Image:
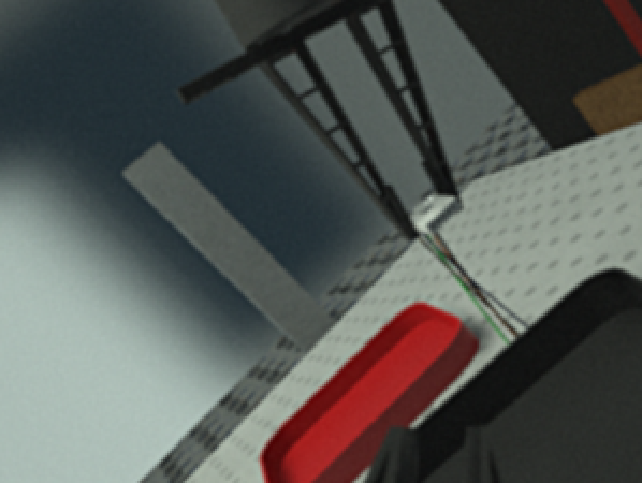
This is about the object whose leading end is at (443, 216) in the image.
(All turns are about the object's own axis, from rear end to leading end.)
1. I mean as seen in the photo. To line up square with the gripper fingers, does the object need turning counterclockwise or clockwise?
clockwise

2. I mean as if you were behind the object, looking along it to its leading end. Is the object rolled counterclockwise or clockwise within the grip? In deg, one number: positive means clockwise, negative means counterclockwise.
11.0
